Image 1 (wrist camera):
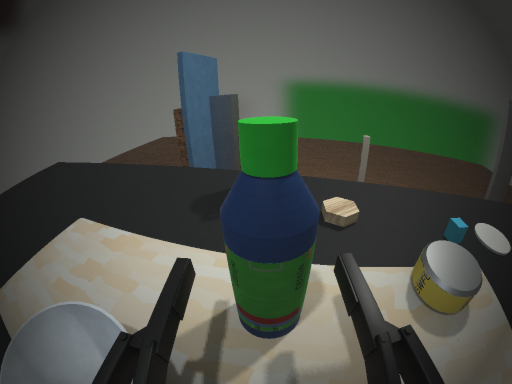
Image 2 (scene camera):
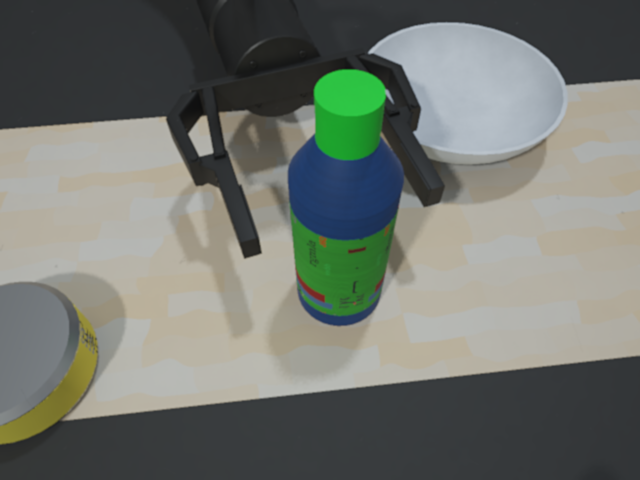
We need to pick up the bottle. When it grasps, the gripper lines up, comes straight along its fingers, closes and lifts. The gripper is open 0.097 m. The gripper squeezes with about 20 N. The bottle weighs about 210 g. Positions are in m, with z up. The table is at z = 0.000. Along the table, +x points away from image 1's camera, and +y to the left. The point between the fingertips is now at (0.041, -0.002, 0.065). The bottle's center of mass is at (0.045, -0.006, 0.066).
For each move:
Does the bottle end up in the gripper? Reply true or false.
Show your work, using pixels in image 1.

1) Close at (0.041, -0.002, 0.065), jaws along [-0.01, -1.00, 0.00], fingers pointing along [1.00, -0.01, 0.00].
Open fingertips: (193, 266) and (335, 262)
Their height above the table: 0.065 m
Way in: clear.
The fingers overlap it by 0.024 m from their tips.
Width at the pads: 0.053 m
Once gripped, the pads press on it about 10° from head-on.
Weight: about 210 g
Center of mass: (269, 262)
The pads can hold that.
Answer: true
